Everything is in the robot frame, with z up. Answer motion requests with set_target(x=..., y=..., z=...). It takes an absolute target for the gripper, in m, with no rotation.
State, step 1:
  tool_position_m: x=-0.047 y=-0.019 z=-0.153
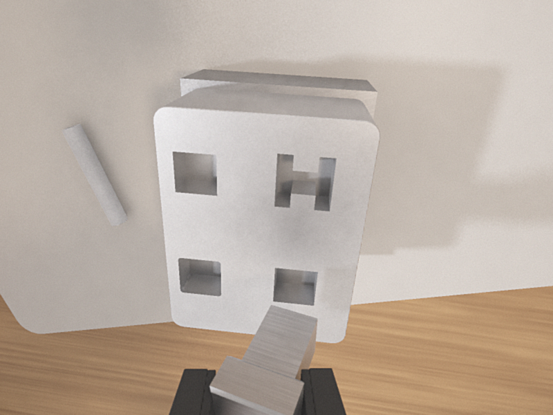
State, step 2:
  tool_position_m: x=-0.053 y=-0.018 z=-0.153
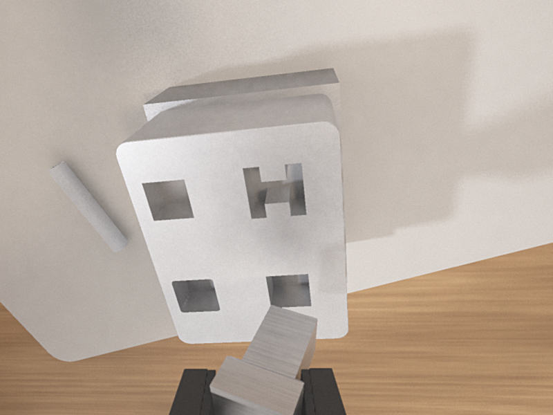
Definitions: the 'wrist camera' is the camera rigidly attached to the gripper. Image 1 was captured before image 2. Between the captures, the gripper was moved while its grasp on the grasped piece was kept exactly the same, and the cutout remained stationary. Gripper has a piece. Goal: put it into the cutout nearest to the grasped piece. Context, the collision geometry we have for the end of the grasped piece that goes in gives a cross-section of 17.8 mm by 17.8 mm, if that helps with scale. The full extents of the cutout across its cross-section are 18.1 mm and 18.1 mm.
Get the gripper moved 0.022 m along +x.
set_target(x=-0.031, y=-0.018, z=-0.153)
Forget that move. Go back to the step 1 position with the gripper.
set_target(x=-0.047, y=-0.019, z=-0.153)
